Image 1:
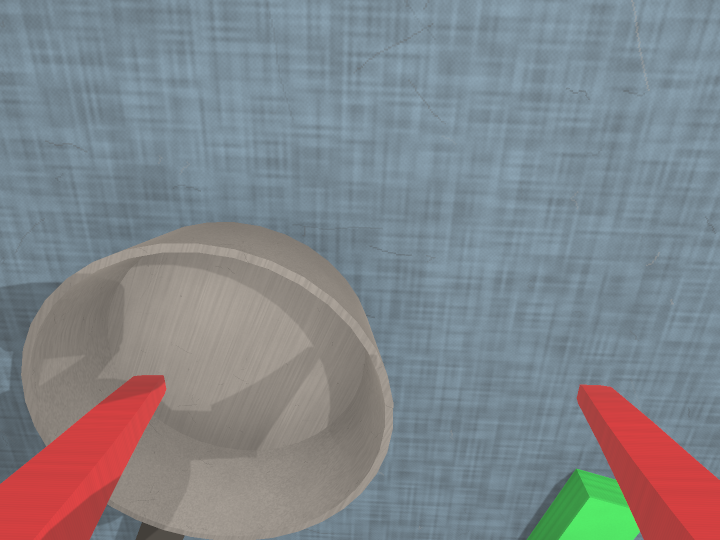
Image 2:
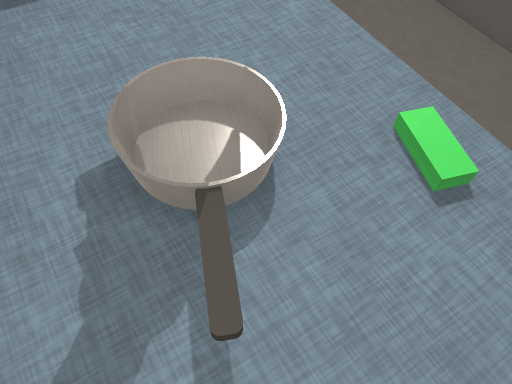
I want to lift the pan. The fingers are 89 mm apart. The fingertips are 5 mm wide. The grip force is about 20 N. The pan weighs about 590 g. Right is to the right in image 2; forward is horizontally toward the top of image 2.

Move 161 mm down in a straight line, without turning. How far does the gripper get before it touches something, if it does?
About 81 mm
